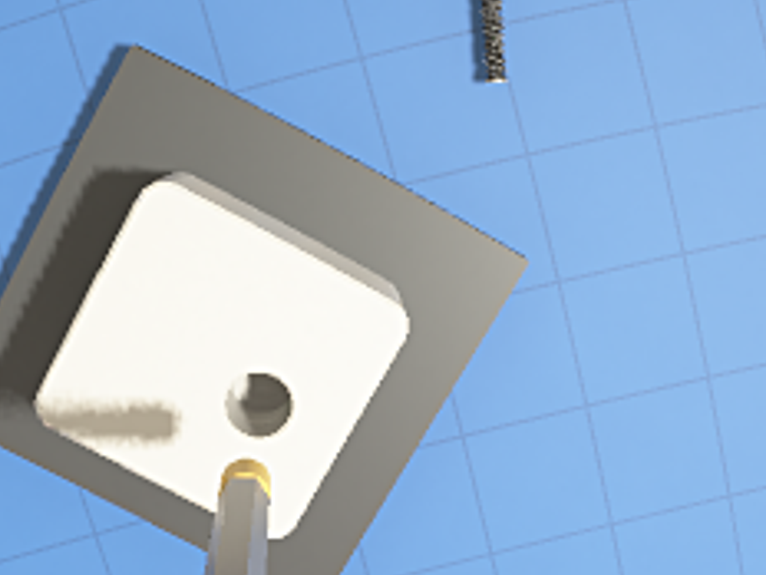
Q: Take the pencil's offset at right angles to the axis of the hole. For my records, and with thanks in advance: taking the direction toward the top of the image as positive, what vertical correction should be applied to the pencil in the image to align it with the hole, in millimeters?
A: +3.7 mm

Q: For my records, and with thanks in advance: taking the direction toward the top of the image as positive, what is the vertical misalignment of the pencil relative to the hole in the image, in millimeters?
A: -3.7 mm
